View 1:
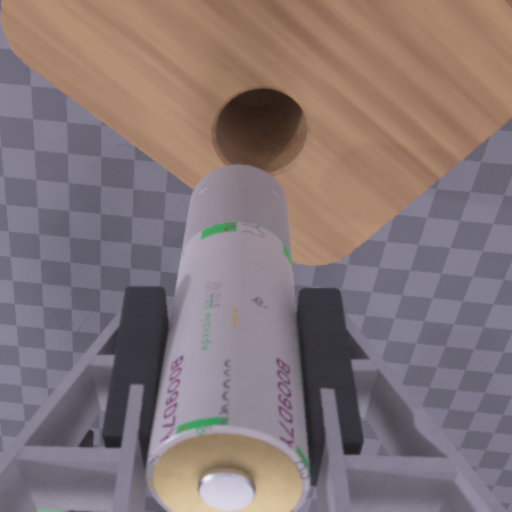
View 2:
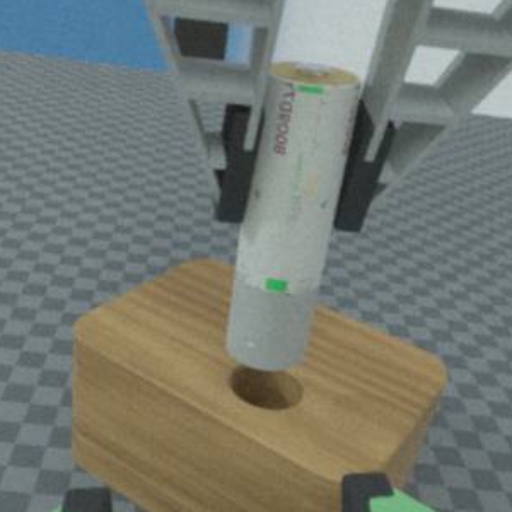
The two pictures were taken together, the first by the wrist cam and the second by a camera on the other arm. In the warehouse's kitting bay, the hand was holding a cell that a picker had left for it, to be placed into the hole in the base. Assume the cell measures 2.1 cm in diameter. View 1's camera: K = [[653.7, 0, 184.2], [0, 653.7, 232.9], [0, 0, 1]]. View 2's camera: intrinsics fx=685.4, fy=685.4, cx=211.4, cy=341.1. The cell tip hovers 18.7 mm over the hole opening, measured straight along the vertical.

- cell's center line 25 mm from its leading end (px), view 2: (279, 264)
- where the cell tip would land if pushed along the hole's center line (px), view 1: (237, 168)

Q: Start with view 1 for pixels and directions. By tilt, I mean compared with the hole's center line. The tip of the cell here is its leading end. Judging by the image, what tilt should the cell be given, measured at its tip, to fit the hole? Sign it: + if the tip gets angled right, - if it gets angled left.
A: -1.5°
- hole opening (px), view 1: (261, 133)
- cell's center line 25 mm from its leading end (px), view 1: (235, 275)
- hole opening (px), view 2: (267, 384)
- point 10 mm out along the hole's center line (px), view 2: (273, 356)
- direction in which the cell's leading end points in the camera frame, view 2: [-0.10, 0.82, 0.56]

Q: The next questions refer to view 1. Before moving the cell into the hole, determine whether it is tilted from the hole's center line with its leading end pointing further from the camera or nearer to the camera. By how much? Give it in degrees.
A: 0.0 degrees
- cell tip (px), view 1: (238, 207)
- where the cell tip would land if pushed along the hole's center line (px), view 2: (253, 403)
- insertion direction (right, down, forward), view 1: [0.06, -0.54, 0.84]
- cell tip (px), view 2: (265, 348)
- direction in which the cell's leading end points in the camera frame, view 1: [0.09, -0.54, 0.84]
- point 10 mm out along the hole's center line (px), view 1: (262, 152)

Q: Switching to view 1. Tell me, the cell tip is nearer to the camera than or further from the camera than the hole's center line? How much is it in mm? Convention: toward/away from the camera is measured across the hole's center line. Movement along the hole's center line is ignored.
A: further, 8 mm

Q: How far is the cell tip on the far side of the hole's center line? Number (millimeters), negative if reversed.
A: +8

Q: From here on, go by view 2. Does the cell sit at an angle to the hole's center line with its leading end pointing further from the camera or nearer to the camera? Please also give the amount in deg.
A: further, 0.5 degrees

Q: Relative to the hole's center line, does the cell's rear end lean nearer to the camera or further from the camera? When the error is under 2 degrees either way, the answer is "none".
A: none

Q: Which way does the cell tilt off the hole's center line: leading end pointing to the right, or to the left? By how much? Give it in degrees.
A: right, 1.5 degrees

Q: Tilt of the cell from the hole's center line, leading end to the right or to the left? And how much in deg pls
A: right, 1.5 degrees
